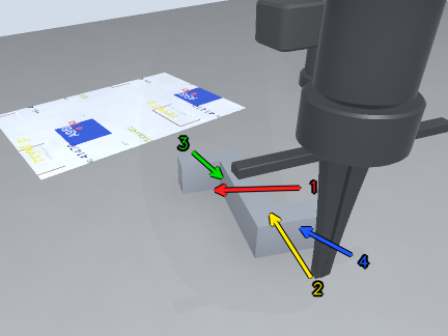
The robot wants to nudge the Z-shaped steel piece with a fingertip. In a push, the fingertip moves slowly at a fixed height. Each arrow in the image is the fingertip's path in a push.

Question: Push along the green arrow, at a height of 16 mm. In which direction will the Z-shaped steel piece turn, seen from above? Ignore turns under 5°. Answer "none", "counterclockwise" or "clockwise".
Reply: none
